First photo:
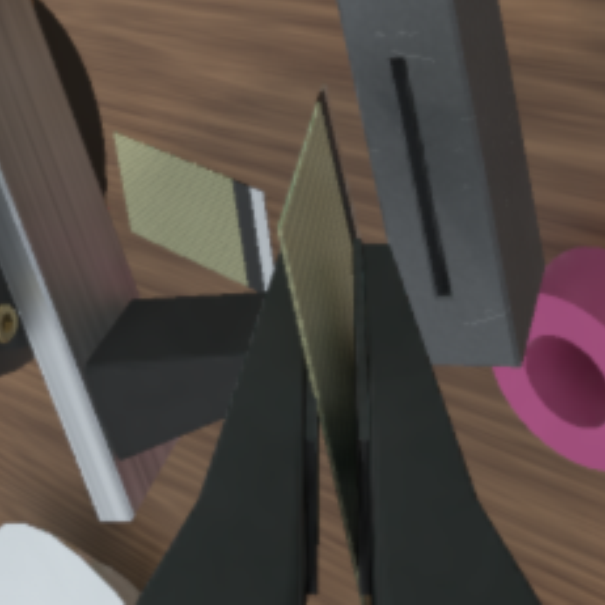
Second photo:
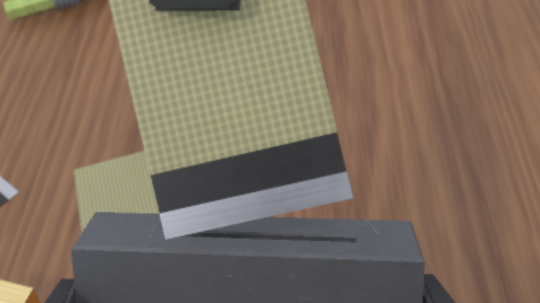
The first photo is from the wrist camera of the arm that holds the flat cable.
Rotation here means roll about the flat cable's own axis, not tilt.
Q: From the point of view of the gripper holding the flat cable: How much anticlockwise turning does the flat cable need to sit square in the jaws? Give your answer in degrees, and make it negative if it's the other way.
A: -12
